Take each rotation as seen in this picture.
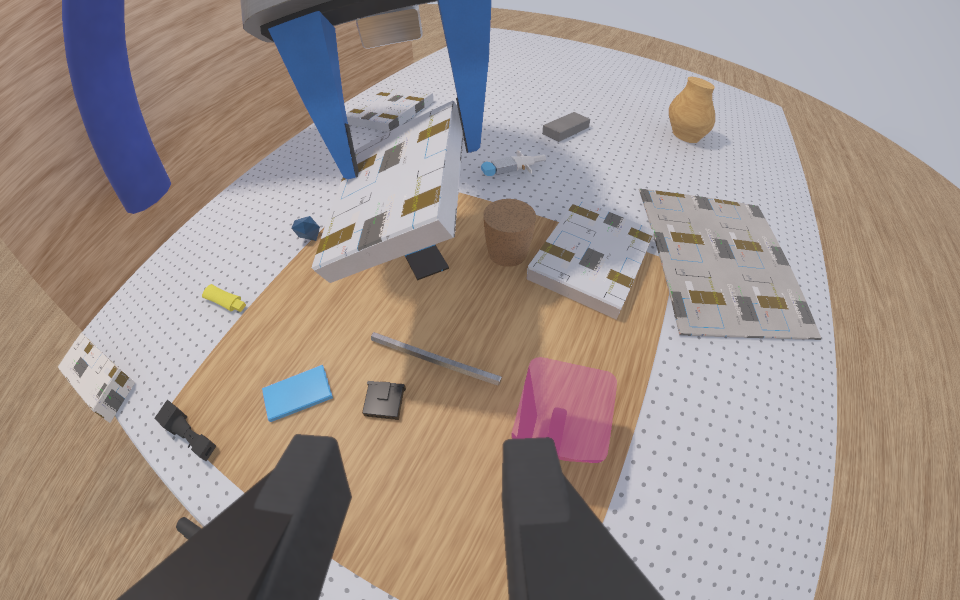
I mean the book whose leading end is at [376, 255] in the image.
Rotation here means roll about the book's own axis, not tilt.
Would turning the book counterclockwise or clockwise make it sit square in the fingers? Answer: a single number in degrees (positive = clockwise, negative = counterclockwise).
21
